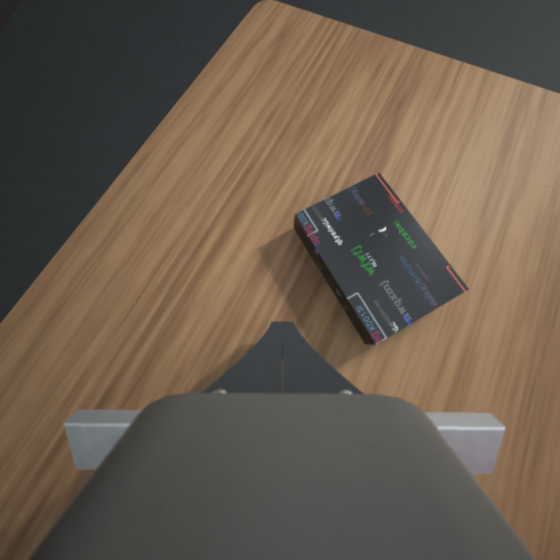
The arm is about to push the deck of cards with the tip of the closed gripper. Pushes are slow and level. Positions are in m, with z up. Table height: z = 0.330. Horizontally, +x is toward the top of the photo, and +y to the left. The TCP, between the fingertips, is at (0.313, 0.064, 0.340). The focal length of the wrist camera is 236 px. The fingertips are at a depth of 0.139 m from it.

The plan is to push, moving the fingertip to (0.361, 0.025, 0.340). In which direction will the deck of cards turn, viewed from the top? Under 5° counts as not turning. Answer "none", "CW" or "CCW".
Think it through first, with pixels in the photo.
The push goes from (282, 332) to (343, 255).
In the photo, it goes mostly up.
The center of mass is at (372, 255).
The push's line passes left of the center of mass.
Pushing up, left of the center of mass, turns it clockwise.
Answer: CW

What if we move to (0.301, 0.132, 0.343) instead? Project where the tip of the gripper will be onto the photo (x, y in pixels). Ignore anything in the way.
(161, 355)

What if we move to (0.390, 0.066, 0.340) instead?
(279, 215)

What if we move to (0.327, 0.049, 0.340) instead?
(307, 309)
